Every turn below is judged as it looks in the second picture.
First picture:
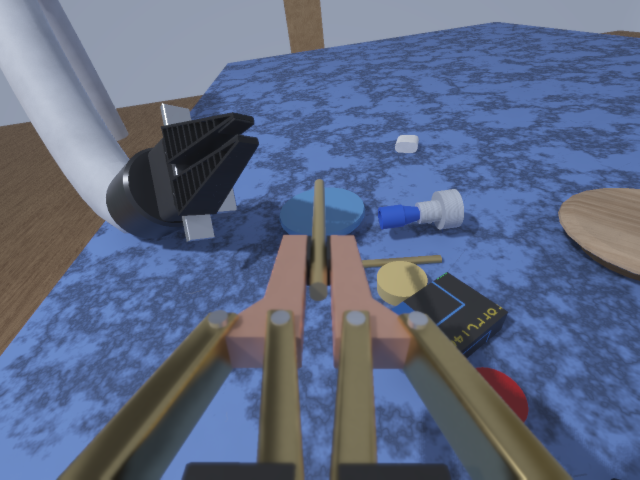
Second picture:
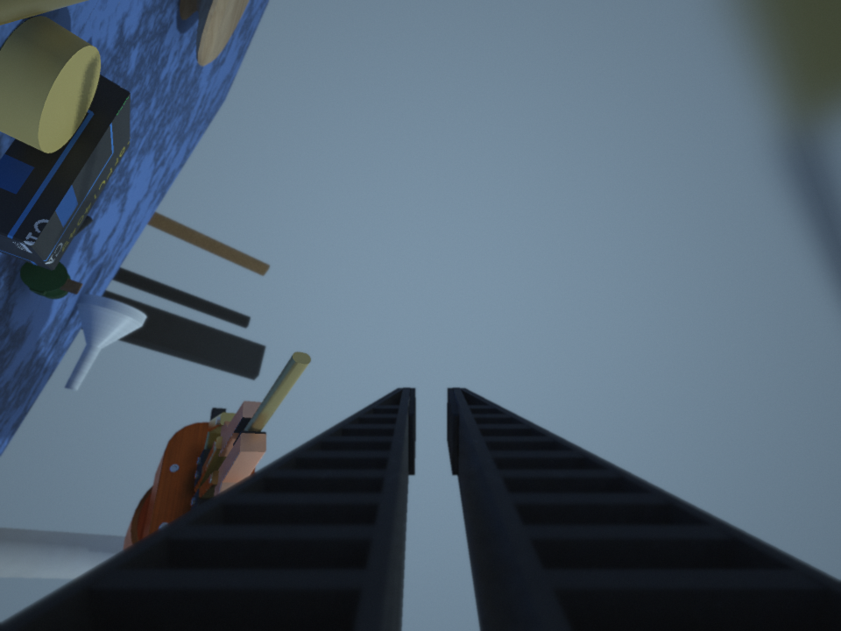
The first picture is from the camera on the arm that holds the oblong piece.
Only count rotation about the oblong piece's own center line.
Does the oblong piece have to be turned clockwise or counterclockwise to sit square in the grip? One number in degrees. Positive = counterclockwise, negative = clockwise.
2
